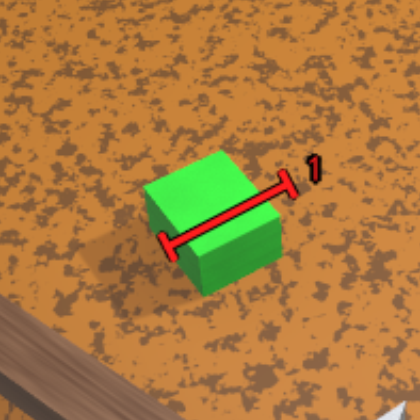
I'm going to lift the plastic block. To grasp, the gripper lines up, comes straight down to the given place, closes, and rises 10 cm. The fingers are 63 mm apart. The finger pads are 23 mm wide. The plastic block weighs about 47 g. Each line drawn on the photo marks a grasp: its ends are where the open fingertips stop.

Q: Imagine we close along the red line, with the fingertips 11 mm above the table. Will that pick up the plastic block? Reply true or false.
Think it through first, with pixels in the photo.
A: Open fingertips: [167, 246] and [288, 184]
Way in: clear.
The fingers overlap it by 16 mm from their tips.
Width at the pads: 39 mm
Once gripped, the pads press on it head-on.
Weight: about 47 g
Center of mass: [213, 222], 1 mm horizontally from the middle of where it's gripped
The pads can hold that.
Answer: true
